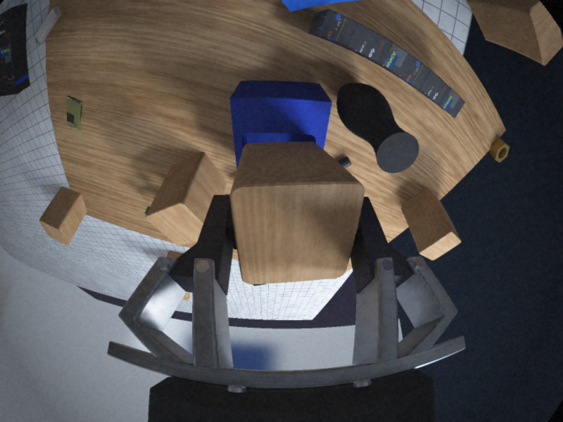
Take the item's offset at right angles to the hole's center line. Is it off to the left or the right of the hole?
right
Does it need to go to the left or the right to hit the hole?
left
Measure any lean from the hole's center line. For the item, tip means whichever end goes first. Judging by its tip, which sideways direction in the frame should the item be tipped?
Right
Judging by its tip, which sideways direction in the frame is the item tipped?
Left
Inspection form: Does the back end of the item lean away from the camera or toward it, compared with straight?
The back end leans 19° toward the camera.
